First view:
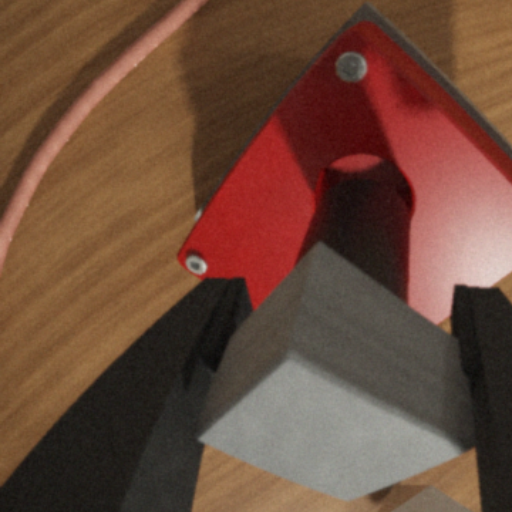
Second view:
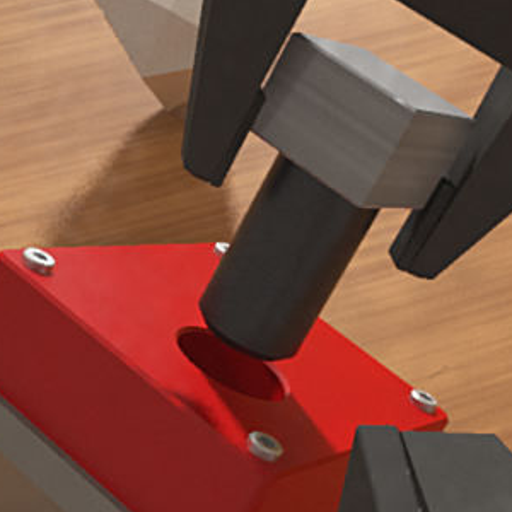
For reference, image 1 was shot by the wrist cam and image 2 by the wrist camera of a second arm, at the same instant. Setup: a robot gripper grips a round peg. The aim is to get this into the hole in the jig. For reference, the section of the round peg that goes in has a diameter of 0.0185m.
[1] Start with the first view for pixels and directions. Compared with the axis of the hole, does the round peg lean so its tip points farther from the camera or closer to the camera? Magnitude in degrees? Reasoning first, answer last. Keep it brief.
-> If it were straight, the round peg would be seen about 32° from end-on
It's seen about 32° from end-on
Its tail end leans 32 - 32 = 0°
Final answer: 0 degrees
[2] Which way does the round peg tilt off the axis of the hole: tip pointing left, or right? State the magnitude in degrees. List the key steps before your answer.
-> Tip at (363, 217)
30 mm back along its center line: (341, 331)
If it were straight, that would be at (342, 331)
The difference has a component of 0.6 px left
At about 7.23 px/mm, that's 0.6 / 7.23 = 0.1 mm
Its tail end leans asin(0.1 / 30) = 0° that way
Final answer: 0 degrees
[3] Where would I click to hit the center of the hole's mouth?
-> (362, 202)
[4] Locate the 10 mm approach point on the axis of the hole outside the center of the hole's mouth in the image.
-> (356, 229)
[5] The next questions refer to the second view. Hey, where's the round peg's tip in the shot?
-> (242, 336)
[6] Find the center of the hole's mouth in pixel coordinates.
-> (233, 362)
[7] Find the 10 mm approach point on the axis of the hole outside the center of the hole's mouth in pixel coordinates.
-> (260, 313)
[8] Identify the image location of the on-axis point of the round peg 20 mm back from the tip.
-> (299, 234)
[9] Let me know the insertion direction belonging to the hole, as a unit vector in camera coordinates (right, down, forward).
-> [-0.45, 0.81, 0.38]
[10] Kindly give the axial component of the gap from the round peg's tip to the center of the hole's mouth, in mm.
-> 4.7
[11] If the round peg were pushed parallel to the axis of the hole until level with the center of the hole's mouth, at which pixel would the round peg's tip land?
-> (229, 359)
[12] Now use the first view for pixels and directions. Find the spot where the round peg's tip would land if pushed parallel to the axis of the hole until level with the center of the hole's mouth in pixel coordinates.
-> (365, 204)
